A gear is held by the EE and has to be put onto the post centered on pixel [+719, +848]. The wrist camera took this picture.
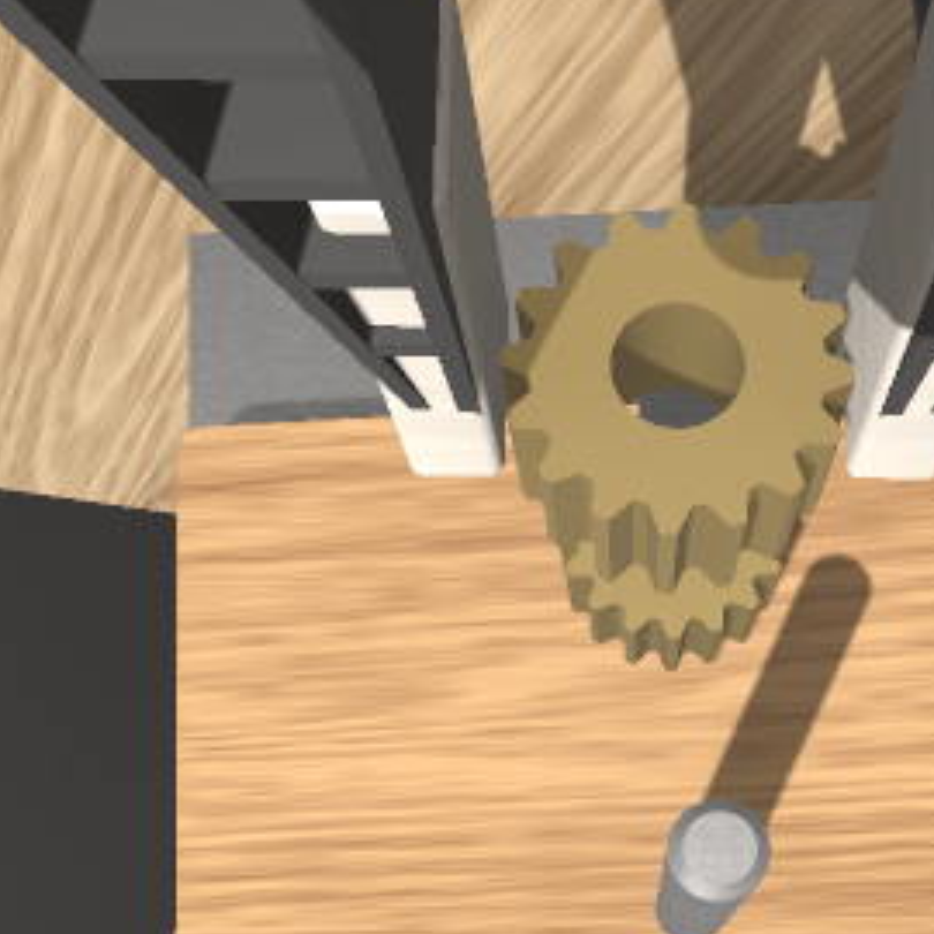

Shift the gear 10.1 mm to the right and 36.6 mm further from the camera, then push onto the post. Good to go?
Not yet. That move goes the wrong way. Shift the gear 10.1 mm to the right and 36.6 mm nearer to the camera. Then guide it straight on.
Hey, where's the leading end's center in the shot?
(672,443)
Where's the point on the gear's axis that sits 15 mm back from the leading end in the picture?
(677,368)
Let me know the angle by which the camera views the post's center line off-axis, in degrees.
8.3 degrees
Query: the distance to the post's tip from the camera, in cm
12.5 cm
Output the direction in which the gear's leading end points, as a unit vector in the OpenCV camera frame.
[0.00, 0.18, 0.98]
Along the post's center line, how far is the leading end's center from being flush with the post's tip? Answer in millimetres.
Can't tell exactly when looking along the axis: roughly 0 to 7 mm. A look from the side would help.
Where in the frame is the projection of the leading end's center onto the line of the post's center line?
(720,847)
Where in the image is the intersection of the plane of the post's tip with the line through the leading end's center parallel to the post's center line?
(672,444)
